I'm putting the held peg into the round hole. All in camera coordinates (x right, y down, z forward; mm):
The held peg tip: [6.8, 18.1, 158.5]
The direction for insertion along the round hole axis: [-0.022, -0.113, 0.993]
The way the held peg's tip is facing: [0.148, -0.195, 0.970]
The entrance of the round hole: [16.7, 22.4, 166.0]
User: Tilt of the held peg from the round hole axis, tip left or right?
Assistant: right
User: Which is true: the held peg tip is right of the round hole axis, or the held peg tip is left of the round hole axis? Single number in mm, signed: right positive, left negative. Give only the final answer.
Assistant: -10.0
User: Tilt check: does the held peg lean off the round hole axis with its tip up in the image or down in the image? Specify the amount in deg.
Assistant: up, 5°
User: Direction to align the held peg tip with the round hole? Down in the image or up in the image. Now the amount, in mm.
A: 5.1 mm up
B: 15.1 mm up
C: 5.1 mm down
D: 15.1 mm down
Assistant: C
